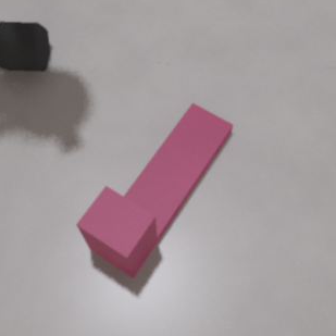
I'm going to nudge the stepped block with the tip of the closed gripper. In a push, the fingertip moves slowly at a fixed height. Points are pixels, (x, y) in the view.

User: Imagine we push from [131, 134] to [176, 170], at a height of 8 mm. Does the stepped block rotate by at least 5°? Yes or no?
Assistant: Yes
